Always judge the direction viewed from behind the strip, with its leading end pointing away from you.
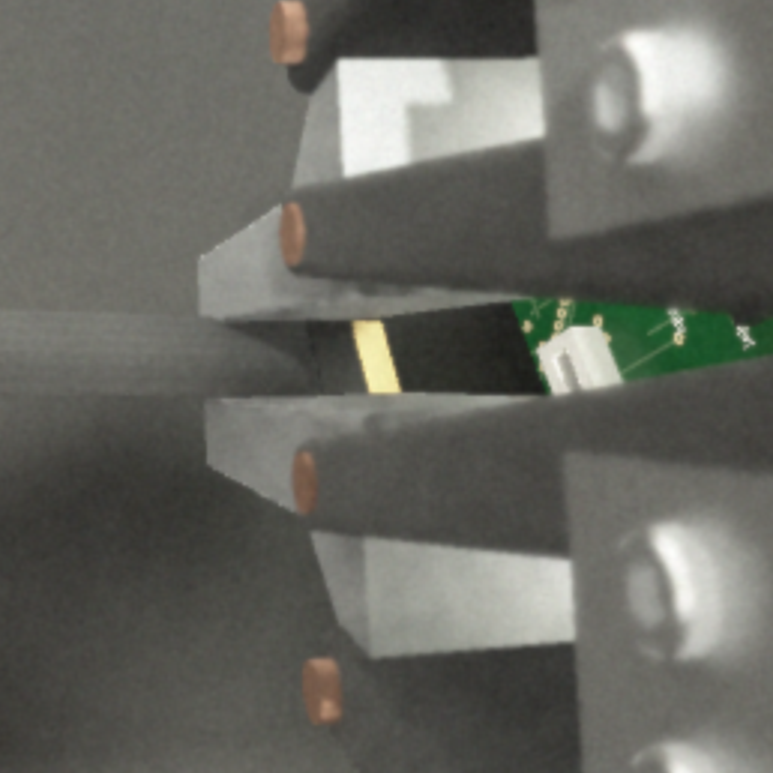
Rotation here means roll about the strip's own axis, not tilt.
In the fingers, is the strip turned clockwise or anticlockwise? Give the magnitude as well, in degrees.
23° anticlockwise
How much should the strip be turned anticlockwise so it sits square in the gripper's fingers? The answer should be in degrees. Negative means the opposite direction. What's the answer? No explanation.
-23
